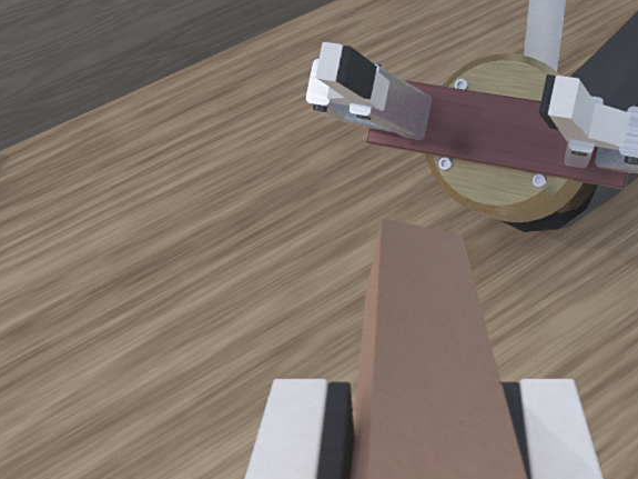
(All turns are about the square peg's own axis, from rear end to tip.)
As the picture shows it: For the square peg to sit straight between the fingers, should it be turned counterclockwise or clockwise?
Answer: counterclockwise
